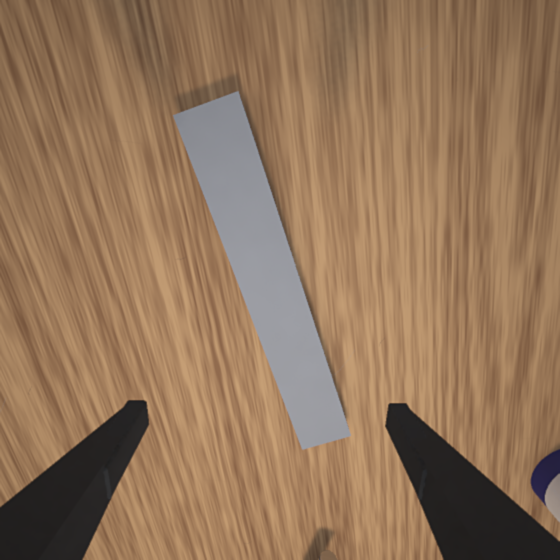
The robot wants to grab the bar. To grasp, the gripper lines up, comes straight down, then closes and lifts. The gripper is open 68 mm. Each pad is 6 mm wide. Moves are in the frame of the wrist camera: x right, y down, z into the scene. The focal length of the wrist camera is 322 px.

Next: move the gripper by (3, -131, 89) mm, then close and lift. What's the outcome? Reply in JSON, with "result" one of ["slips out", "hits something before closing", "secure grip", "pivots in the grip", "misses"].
{"result": "hits something before closing"}

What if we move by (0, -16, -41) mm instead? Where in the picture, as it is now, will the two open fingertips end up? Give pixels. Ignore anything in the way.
(43, 418) and (468, 422)

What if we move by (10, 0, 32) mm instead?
(209, 377) and (384, 379)

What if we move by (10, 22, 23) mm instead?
(203, 446) and (393, 447)

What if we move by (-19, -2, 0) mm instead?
(81, 404) and (319, 407)

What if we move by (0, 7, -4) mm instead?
(142, 442) and (390, 444)

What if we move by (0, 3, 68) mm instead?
(204, 362) and (341, 364)

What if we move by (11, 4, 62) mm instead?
(224, 367) and (366, 369)

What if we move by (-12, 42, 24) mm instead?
(142, 500) and (331, 501)
